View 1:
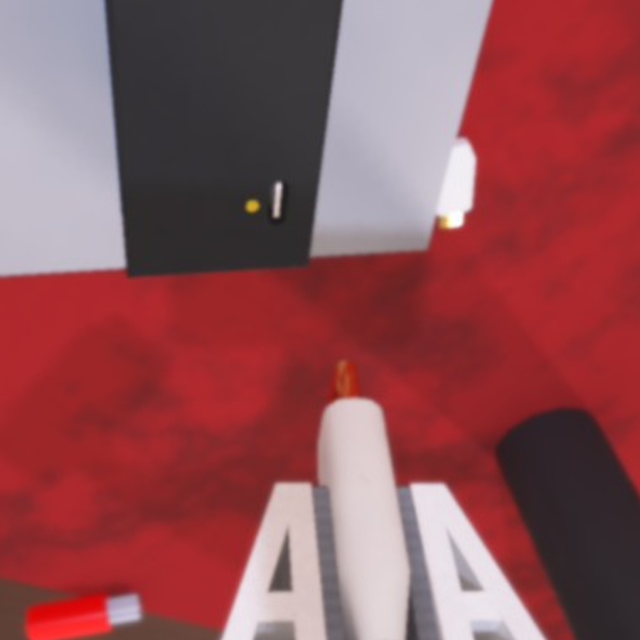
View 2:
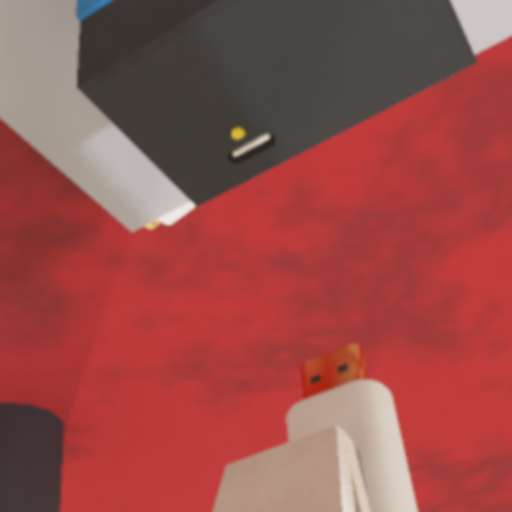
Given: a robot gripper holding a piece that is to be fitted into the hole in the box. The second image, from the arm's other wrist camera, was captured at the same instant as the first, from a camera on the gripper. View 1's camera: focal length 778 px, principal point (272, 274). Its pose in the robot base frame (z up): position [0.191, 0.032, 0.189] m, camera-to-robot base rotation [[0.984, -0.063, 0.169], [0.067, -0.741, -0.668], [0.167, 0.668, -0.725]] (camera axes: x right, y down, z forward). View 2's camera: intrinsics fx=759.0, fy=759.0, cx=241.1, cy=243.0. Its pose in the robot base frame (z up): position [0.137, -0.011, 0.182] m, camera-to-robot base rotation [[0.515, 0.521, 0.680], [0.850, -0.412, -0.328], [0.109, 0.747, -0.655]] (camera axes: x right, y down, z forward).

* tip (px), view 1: (341, 382)
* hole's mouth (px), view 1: (278, 203)
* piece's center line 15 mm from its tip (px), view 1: (355, 493)
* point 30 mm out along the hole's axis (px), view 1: (316, 336)
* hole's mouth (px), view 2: (251, 149)
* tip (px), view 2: (330, 357)
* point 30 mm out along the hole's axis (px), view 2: (277, 294)
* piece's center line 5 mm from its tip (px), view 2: (335, 390)
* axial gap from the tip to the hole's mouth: 42.8 mm
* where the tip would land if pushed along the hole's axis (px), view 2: (280, 131)
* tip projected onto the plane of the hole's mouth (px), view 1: (279, 175)

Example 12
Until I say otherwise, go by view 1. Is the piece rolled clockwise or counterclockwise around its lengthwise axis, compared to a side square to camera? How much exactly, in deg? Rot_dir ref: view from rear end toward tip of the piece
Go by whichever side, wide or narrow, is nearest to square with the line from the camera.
12° clockwise

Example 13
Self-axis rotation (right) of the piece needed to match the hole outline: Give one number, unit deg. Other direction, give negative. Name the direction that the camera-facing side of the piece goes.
0

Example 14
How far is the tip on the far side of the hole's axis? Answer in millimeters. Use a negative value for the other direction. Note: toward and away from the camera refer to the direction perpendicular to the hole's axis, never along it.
-5.5

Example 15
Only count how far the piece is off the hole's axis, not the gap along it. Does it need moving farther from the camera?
Yes.

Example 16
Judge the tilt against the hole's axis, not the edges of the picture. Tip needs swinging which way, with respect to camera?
Toward the camera.

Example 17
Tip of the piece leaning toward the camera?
No
